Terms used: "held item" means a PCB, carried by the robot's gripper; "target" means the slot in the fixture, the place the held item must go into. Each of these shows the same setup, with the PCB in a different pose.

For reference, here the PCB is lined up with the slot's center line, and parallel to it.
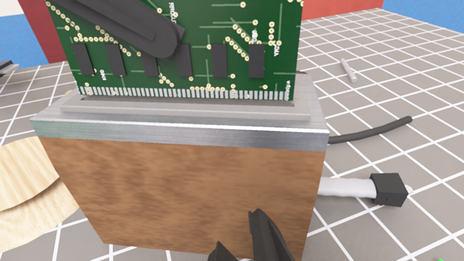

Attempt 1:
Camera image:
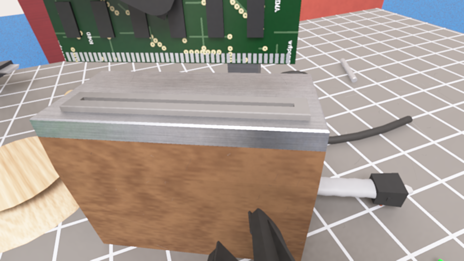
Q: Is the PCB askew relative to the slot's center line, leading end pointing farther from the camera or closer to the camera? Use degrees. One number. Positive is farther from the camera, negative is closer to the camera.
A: 0.0

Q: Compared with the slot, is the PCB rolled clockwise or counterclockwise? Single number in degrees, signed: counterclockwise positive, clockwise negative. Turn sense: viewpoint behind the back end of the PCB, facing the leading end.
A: 0.0

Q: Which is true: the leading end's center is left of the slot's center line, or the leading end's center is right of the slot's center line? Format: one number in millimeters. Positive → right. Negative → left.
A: -1

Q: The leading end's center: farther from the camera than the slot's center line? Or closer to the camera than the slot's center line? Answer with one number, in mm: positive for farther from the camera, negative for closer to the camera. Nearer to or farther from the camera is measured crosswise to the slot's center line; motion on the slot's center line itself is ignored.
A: 0
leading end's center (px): [174, 62]
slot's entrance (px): [182, 101]
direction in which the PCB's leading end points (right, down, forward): [0.03, 0.84, 0.54]
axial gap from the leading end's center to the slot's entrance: 17 mm

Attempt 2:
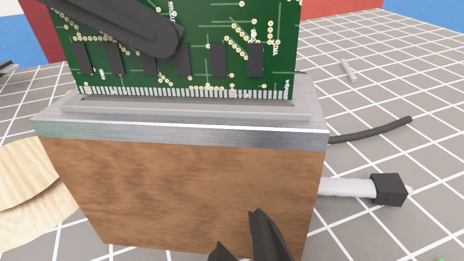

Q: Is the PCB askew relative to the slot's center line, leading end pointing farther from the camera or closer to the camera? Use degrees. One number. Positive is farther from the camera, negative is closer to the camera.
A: -0.1

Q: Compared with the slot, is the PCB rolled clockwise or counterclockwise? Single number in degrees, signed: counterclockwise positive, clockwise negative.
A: 0.0

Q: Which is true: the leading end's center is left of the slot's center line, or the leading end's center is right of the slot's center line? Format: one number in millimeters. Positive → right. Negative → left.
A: 0

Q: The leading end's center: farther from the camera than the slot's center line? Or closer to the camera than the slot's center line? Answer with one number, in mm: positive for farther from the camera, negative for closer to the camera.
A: 0
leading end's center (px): [180, 96]
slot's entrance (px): [182, 101]
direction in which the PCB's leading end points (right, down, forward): [0.03, 0.84, 0.54]
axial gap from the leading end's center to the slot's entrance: 2 mm

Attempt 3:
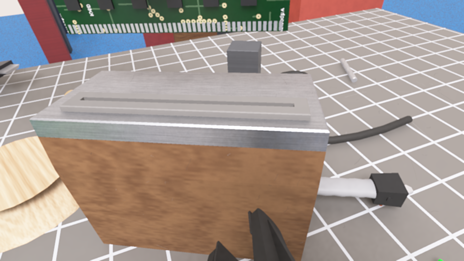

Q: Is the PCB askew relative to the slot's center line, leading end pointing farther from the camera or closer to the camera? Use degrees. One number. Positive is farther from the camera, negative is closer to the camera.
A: 6.9

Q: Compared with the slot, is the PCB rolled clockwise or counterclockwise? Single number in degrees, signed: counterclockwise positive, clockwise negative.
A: 0.0

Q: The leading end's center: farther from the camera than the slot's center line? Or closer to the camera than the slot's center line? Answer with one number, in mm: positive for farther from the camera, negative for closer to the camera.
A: 11
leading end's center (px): [172, 32]
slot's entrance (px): [182, 101]
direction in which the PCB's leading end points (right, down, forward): [0.06, 0.76, 0.64]
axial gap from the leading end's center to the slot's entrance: 26 mm
